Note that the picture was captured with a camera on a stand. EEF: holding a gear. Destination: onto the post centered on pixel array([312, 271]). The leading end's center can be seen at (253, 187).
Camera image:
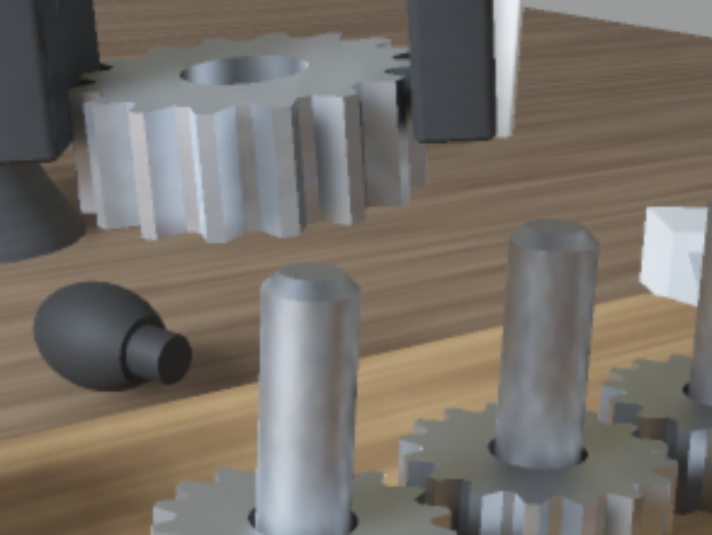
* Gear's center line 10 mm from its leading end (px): (246, 99)
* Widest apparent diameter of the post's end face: 67 px
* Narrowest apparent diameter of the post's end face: 18 px
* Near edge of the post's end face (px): (312, 281)
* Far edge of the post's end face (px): (311, 262)
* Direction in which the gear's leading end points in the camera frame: [0.08, 0.93, 0.35]
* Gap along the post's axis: 13.2 mm
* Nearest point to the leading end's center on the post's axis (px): (315, 164)
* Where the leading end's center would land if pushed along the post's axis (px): (251, 301)
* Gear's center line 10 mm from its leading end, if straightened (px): (256, 98)

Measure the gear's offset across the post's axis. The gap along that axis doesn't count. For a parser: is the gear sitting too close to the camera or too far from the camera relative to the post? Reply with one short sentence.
It is too close to the camera.

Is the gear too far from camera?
No

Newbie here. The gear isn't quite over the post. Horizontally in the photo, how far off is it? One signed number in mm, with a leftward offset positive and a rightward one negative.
+7.0 mm

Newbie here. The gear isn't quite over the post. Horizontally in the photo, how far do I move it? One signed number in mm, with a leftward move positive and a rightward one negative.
-7.0 mm

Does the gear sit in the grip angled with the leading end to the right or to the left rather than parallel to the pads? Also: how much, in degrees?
0°

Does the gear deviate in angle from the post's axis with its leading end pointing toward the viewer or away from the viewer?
Away

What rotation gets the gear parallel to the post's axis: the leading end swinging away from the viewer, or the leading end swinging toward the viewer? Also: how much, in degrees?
Toward, 3°
